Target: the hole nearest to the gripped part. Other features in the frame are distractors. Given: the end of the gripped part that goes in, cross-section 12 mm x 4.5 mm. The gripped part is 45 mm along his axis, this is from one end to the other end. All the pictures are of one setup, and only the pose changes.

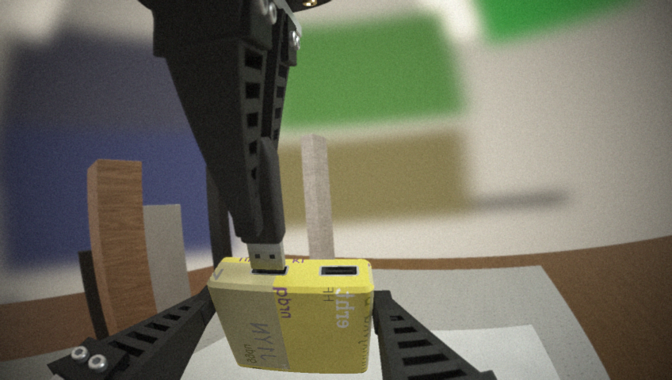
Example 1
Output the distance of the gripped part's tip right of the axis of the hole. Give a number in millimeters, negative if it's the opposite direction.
0

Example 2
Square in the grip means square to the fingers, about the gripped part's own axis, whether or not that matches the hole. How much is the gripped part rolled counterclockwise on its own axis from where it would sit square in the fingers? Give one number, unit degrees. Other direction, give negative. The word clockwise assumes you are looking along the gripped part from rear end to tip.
0

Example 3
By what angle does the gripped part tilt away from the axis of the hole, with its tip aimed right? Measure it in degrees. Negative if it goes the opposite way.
0

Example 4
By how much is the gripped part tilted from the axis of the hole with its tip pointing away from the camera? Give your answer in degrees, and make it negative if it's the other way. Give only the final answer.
0

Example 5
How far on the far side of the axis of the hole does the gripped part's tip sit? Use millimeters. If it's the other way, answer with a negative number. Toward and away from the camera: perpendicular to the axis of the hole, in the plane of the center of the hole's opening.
0

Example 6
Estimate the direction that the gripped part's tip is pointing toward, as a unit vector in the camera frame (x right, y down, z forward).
[0.03, 0.95, 0.32]

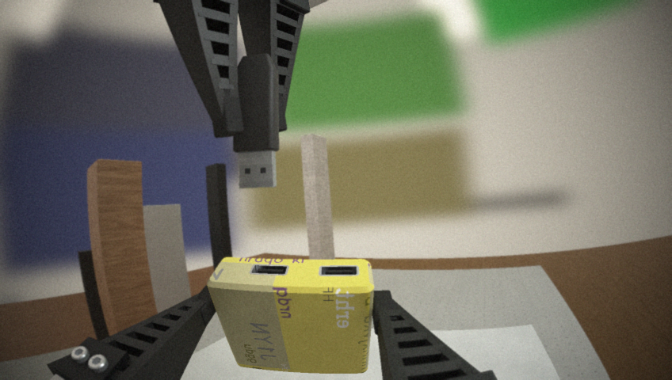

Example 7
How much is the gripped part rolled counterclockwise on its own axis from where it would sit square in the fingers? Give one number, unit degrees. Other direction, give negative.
31

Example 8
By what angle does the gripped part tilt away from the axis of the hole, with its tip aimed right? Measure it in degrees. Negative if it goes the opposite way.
-4

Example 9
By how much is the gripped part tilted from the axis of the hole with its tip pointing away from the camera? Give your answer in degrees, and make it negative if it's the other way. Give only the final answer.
-14

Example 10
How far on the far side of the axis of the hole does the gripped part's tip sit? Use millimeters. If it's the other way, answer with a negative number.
5

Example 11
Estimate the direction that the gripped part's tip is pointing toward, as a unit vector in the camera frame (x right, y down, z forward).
[0.03, 1.00, 0.08]
